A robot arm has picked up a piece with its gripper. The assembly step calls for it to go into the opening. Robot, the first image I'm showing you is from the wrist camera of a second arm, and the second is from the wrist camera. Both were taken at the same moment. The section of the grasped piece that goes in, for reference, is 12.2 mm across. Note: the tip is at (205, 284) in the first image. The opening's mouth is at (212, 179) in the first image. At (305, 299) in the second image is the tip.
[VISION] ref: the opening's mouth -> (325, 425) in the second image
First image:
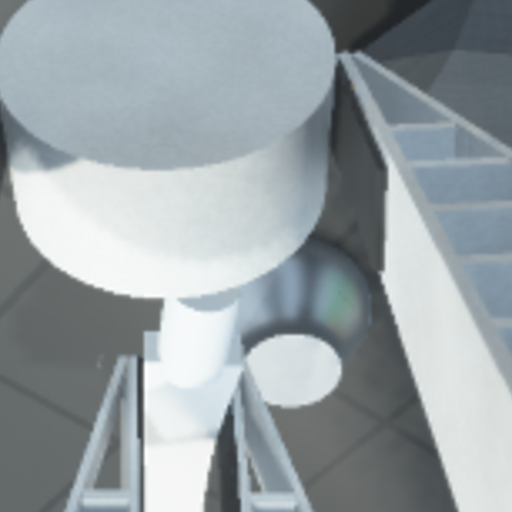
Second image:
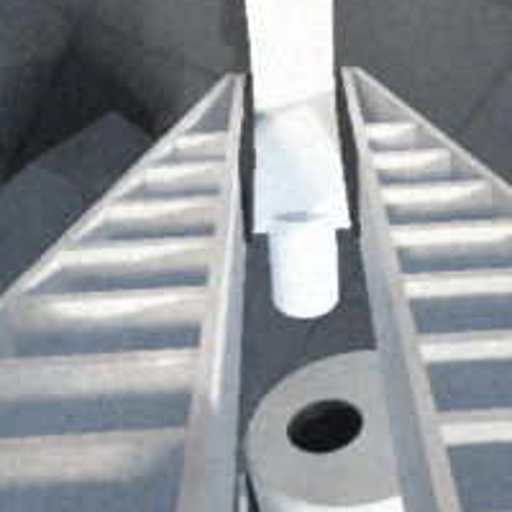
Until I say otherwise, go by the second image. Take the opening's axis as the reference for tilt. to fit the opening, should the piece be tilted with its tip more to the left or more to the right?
right
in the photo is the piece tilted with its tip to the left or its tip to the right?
left
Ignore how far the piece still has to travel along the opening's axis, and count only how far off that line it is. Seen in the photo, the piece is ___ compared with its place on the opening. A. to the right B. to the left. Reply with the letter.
A
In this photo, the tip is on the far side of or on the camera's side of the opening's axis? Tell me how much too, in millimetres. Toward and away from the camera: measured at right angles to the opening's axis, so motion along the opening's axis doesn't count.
far side, 3.1 mm
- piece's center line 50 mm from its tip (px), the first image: (172, 457)
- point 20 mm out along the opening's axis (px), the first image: (213, 269)
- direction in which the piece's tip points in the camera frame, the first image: [0.13, -0.75, -0.65]
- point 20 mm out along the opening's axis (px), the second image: (306, 342)
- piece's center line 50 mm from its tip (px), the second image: (291, 46)
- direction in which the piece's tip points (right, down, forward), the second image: [0.05, 0.92, 0.40]
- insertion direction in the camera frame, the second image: [0.18, 0.90, 0.39]
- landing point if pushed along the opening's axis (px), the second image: (330, 413)
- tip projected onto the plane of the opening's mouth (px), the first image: (202, 163)
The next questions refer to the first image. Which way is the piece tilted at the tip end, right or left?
Right
